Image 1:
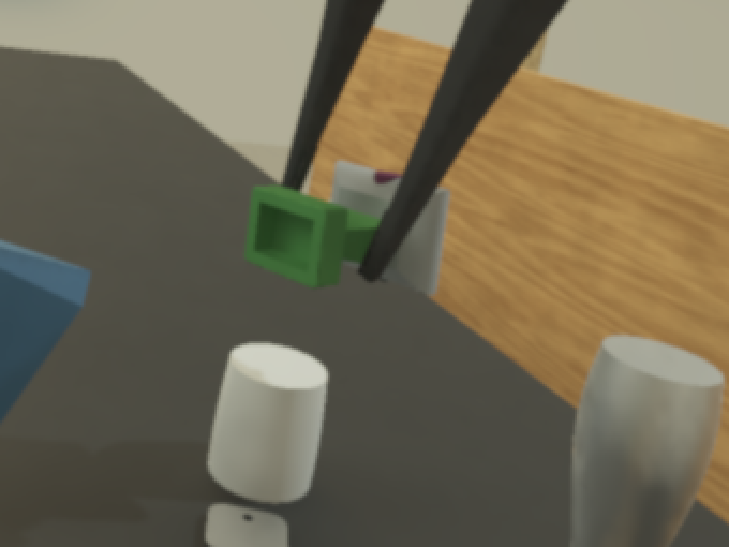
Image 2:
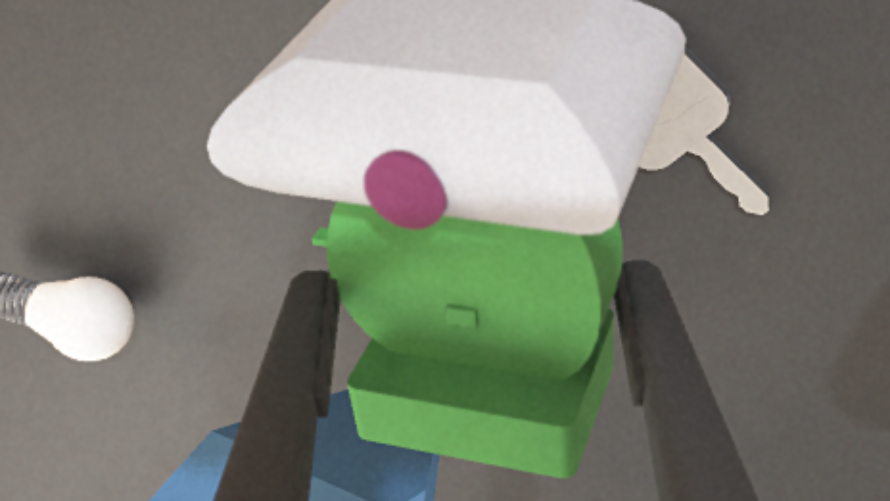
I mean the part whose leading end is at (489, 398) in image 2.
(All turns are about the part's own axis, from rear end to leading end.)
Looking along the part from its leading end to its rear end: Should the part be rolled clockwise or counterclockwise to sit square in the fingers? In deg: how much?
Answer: Clockwise, 20°
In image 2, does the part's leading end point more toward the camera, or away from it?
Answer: Away
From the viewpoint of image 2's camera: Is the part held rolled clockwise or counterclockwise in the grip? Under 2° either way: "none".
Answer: Clockwise
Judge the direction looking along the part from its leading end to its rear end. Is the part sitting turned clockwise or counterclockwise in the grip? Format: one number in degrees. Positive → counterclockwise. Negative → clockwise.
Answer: 20
